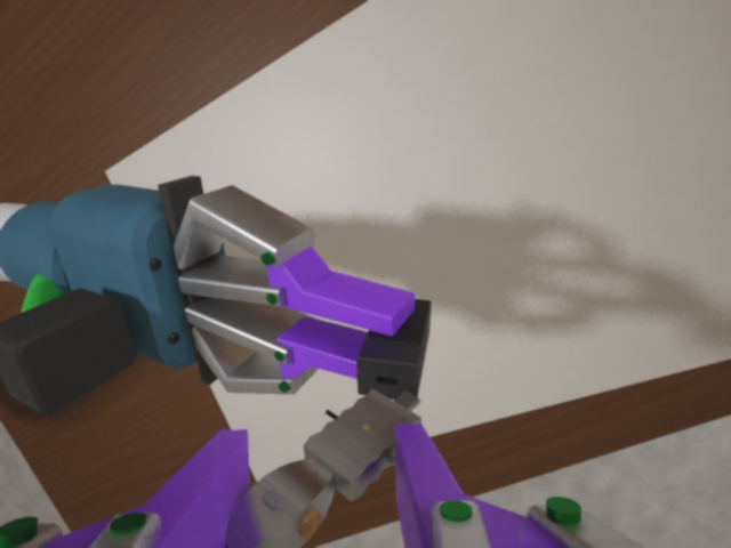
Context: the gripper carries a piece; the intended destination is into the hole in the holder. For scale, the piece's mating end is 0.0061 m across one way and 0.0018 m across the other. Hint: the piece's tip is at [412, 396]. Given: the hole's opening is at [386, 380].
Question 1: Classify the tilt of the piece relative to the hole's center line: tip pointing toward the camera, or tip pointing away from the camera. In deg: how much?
6 deg toward

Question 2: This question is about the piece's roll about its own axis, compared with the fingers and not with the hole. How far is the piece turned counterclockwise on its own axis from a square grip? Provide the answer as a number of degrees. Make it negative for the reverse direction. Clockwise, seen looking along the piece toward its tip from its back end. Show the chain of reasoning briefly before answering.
Across its tip, its midline runs from [404, 392] to [421, 401]
Square in the fingers, that would run from [404, 392] to [421, 401]
So it's rolled about 0°
=> 0

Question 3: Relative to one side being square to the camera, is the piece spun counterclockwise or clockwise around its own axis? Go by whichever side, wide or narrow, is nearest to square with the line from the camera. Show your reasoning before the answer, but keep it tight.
Across its tip, its midline runs from [404, 392] to [421, 401]
Square to the camera, that would run from [405, 388] to [419, 405]
So it's rolled about 33° counterclockwise
=> Counterclockwise

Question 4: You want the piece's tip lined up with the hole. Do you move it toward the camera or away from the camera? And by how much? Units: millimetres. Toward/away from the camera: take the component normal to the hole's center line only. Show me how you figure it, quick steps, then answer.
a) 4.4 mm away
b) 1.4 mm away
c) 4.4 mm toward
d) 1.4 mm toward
Tip at [412, 396], hole at [386, 380]
Gap along the axis ≈ 5.2 mm
Pushed straight in, it lands at [414, 385]
Its miss has a component of 3.6 px toward the camera
Scale that way ≈ 2.65 px/mm
Offset = 3.6 / 2.65 = 1.4 mm
=> b

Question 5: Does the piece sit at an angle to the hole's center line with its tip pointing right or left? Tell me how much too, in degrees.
28 deg right

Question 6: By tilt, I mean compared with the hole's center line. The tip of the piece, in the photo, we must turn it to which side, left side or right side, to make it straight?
left
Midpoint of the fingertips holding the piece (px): [322, 466]
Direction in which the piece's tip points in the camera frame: [0.67, -0.34, 0.66]
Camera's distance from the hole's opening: 13.4 cm
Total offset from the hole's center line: 8.4 mm
